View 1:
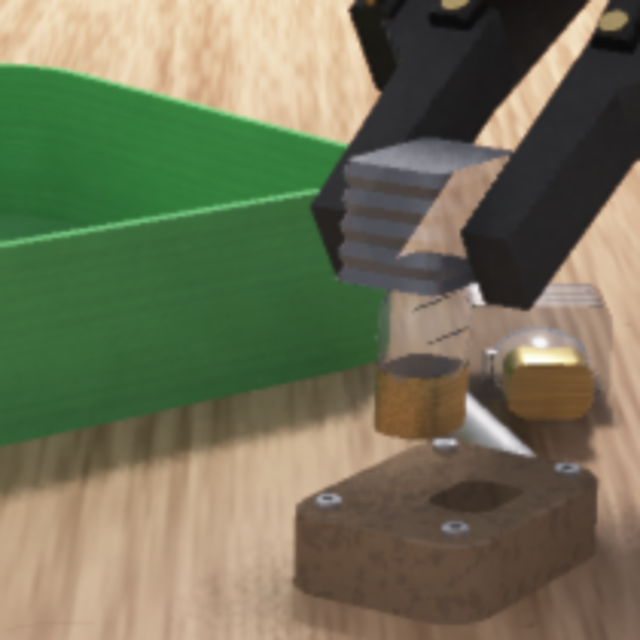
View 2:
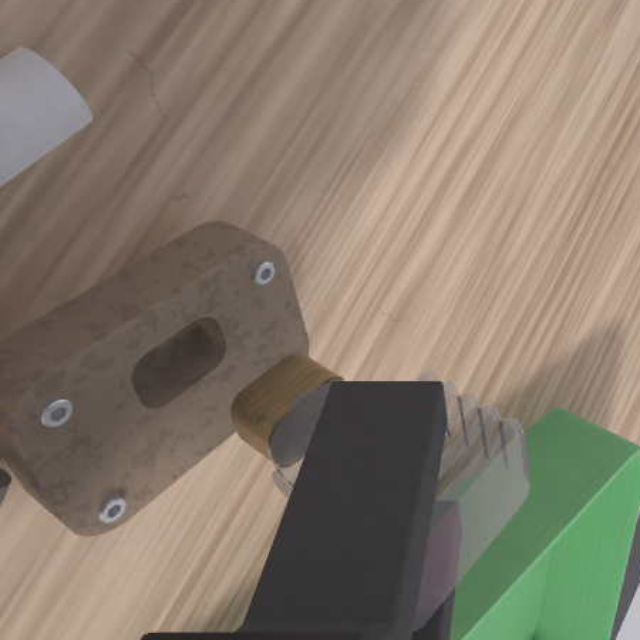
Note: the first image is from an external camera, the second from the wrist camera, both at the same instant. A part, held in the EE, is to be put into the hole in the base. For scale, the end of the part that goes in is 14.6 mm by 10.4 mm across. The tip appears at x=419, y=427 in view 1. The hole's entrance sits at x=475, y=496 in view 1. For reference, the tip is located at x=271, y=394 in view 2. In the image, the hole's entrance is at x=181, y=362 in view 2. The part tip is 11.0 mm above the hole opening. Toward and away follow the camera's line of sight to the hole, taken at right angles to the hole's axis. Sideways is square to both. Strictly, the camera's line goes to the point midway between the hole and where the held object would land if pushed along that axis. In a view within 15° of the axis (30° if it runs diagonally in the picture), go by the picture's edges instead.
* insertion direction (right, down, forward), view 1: [-0.04, 0.98, 0.20]
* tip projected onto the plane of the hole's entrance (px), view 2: x=226, y=367
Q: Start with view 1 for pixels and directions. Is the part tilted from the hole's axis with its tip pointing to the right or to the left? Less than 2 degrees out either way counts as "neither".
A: neither
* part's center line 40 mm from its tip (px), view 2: x=463, y=523
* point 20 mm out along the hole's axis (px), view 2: x=269, y=416
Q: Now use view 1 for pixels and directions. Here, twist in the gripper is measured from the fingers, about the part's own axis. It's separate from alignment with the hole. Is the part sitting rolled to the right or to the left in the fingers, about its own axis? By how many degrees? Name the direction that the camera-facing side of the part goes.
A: right, 3 degrees
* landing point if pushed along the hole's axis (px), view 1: x=417, y=498
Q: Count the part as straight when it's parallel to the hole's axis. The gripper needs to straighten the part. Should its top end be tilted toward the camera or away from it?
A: toward
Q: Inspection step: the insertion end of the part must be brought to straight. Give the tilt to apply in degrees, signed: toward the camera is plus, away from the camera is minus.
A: -2°
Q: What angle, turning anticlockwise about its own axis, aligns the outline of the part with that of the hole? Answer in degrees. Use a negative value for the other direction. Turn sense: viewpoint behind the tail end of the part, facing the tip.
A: -2
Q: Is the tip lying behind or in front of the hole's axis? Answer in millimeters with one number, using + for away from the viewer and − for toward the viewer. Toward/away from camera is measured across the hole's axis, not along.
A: -2.1
